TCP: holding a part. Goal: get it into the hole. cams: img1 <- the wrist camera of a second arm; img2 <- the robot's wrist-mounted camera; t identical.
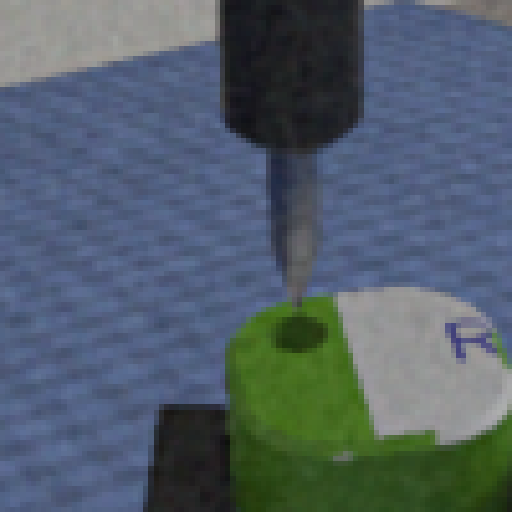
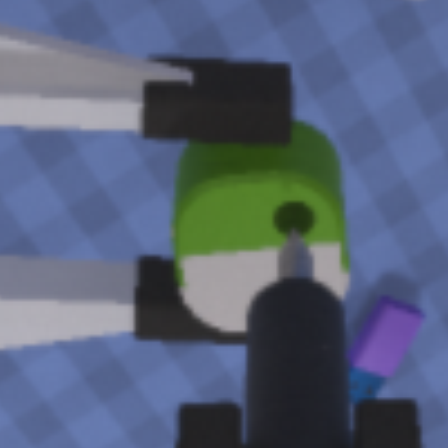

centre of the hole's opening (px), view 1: (298, 333)
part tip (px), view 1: (297, 306)
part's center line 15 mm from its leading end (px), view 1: (293, 161)
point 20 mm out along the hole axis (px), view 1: (293, 140)
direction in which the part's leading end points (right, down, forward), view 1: [-0.04, 0.83, 0.56]
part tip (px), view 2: (294, 231)
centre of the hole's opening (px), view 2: (294, 219)
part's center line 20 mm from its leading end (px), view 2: (296, 319)
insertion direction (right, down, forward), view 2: [-0.06, -0.56, 0.83]
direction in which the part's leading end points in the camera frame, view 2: [-0.06, -0.56, 0.83]
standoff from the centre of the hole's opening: 3.0 mm
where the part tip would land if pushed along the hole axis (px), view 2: (294, 219)
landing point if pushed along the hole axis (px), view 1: (298, 333)
